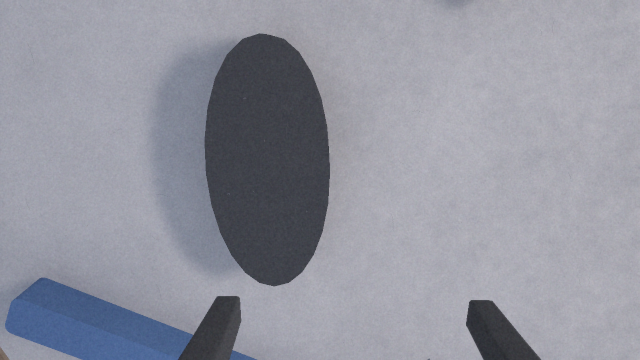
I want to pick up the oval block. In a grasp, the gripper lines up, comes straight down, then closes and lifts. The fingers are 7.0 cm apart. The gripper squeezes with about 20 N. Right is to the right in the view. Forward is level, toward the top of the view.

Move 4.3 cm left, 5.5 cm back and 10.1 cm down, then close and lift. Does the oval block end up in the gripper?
No

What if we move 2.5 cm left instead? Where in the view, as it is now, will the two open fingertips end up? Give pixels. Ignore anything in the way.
[160, 309] and [386, 312]

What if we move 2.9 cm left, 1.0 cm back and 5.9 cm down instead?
[204, 246] and [358, 248]

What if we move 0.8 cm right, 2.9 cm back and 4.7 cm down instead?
[283, 298] and [441, 300]

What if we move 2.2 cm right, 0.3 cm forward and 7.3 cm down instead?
[316, 210] and [463, 212]

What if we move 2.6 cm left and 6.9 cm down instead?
[214, 217] and [363, 219]

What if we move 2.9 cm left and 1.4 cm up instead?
[126, 341] and [379, 345]
